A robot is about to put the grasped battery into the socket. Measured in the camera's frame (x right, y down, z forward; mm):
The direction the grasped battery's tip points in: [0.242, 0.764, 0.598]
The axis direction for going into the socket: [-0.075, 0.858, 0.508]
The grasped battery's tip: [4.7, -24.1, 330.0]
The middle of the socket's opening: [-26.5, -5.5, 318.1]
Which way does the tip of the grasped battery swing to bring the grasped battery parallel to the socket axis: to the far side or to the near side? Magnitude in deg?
near side, 8 deg
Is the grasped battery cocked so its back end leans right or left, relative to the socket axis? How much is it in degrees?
left, 18 deg
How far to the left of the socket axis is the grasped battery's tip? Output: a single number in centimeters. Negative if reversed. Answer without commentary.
-3.03
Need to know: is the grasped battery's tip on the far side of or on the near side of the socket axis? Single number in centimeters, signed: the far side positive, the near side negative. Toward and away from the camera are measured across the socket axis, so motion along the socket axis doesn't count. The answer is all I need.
1.98
